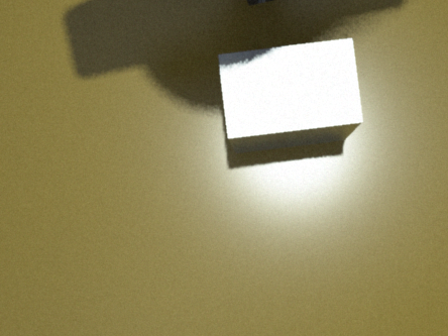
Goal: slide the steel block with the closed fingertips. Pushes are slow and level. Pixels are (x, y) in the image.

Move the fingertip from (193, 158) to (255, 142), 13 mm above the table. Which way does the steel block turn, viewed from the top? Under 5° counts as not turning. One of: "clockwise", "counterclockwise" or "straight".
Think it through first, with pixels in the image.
In the image, it goes mostly right.
The center of mass is at (288, 101). Projected to the push's height, it's at (287, 105).
The push's line passes below the center of mass.
Pushing right, below the center of mass, turns it counterclockwise.
Answer: counterclockwise
